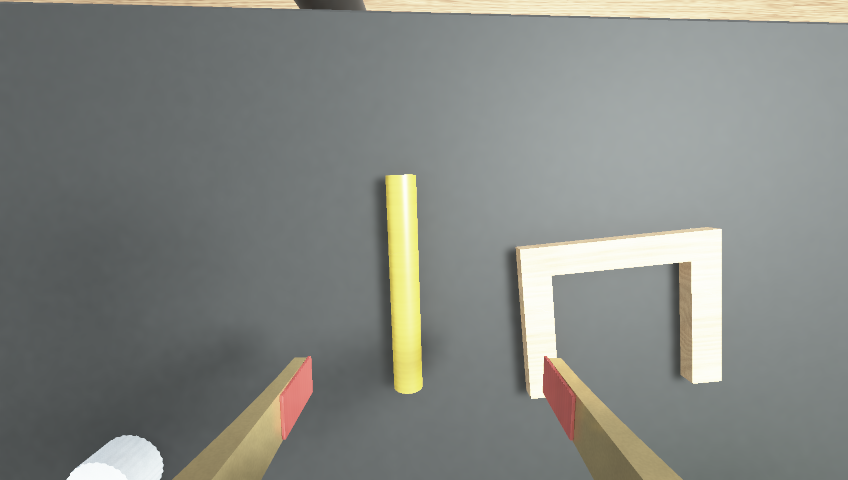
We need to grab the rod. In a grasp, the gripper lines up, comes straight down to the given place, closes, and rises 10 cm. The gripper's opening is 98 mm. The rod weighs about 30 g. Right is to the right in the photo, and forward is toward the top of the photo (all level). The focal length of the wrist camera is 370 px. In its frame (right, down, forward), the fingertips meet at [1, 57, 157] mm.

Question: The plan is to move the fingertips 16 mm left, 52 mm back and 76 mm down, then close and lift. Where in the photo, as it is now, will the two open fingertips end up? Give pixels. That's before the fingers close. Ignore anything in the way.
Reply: [326, 391] and [478, 392]

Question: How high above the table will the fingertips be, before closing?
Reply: 5 mm

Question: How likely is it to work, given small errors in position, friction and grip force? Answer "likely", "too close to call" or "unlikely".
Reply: too close to call

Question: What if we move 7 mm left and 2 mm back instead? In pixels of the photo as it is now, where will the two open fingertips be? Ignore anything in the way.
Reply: [296, 378] and [526, 378]

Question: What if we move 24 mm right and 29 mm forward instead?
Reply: [366, 307] and [603, 307]

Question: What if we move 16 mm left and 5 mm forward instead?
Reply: [273, 362] and [504, 363]

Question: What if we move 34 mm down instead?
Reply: [332, 341] and [522, 341]

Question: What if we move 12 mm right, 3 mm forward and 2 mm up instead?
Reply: [339, 369] and [573, 369]

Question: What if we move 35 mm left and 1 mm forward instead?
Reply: [231, 370] and [461, 370]
